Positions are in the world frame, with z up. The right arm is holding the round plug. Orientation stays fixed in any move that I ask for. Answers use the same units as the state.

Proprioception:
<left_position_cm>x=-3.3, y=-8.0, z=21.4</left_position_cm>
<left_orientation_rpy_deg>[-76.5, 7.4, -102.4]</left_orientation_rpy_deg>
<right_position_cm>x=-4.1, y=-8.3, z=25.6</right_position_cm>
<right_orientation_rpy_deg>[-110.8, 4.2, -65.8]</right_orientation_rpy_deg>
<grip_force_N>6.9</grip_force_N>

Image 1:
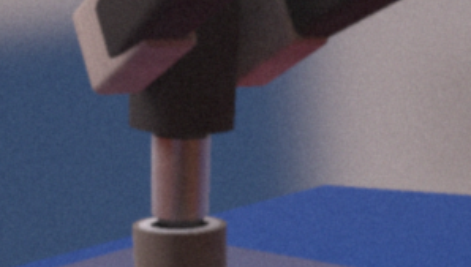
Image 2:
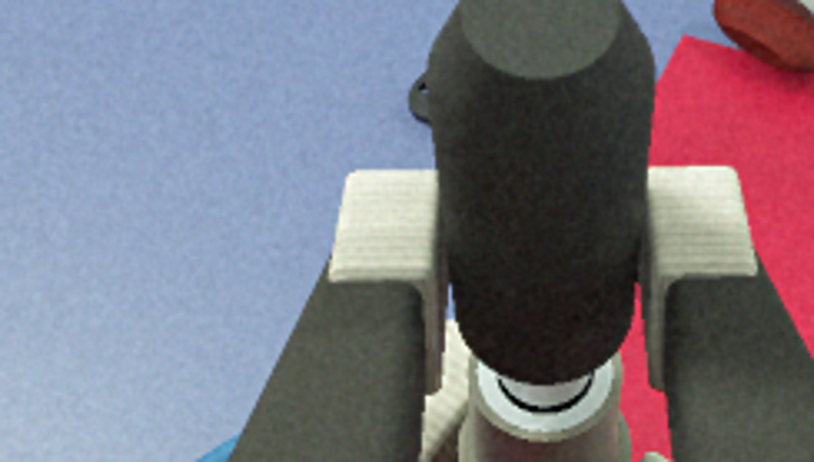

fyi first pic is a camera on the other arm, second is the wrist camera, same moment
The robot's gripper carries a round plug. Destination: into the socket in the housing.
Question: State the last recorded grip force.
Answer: 6.9 N
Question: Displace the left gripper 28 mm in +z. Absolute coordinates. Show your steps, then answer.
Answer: Now at x=-3.3, y=-8.0, z=21.4
Move by x=0.0, y=0.0, z=2.8
x: -3.3 + 0.0 = -3.3
y: -8.0 + 0.0 = -8.0
z: 21.4 + 2.8 = 24.2
So: x=-3.3, y=-8.0, z=24.2
